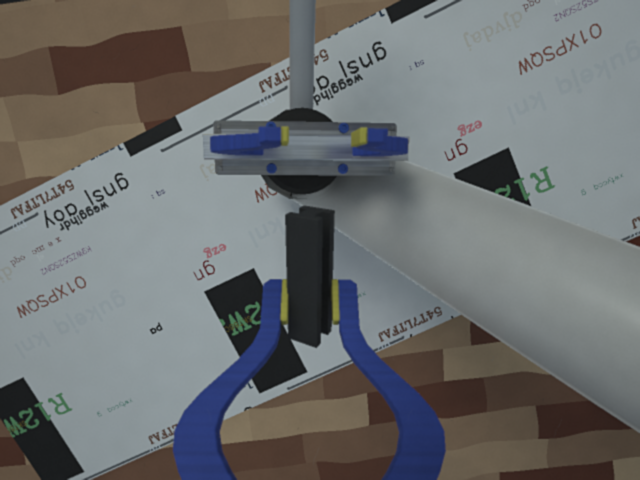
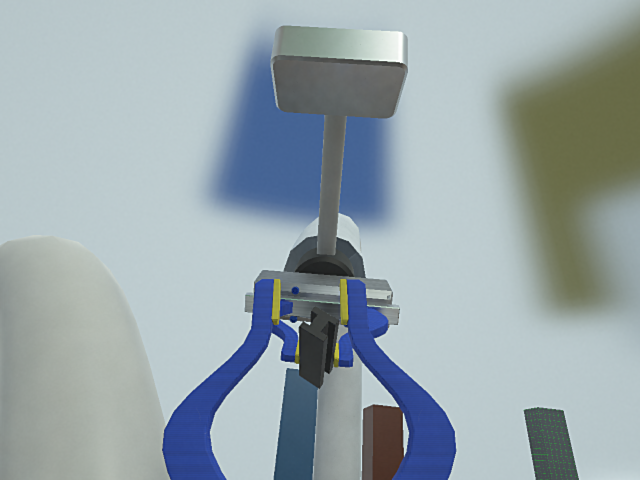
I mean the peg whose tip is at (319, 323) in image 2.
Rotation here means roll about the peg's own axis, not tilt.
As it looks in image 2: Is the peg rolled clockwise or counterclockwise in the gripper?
Clockwise
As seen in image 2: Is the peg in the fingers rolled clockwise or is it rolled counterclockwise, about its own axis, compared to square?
Clockwise
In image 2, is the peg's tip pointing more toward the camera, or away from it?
Toward
